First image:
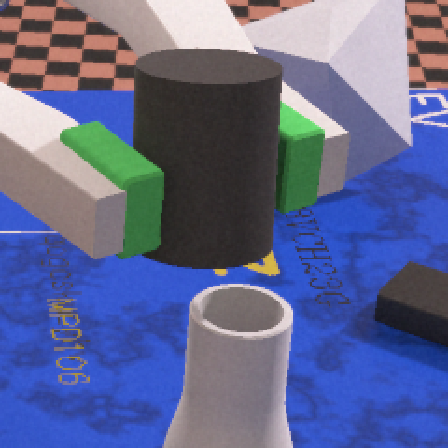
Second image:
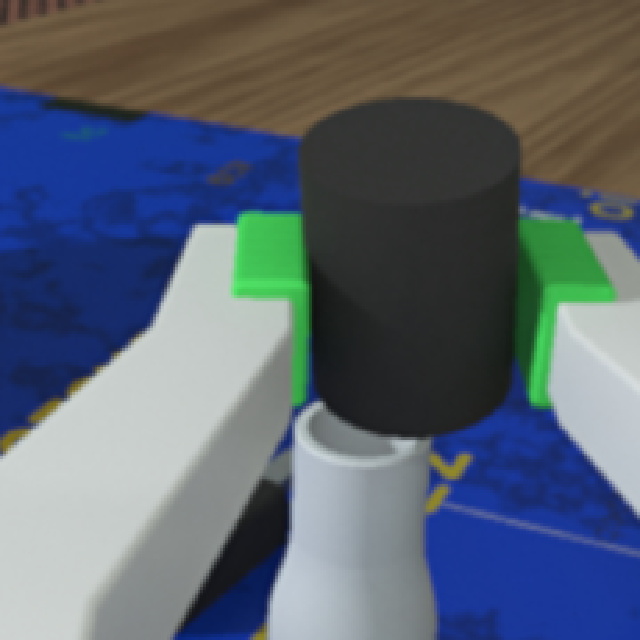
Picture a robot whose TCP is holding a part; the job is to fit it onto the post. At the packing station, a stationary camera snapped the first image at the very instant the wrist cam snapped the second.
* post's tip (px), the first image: (241, 309)
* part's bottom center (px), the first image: (200, 245)
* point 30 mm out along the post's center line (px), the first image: (259, 114)
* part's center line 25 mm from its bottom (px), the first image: (208, 67)
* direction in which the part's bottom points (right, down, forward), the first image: [-0.02, 0.96, 0.29]
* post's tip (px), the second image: (363, 427)
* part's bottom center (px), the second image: (413, 375)
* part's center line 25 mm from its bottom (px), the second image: (409, 149)
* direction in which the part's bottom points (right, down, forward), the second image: [0.06, 0.85, 0.52]
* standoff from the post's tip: 8.9 mm
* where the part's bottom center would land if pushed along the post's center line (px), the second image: (407, 452)
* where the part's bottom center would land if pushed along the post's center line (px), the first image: (196, 300)
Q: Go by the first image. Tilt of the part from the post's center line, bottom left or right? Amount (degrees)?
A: right, 2°
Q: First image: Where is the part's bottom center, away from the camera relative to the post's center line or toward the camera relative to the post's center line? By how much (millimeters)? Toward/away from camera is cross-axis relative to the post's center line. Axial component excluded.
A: away, 1.3 mm
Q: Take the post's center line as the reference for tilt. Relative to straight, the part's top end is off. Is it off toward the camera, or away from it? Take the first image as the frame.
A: away
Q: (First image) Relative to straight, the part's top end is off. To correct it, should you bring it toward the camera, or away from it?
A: toward
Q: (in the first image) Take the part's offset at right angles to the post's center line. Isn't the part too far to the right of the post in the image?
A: No
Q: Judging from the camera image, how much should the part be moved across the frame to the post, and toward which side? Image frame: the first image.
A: 6.3 mm toward the right
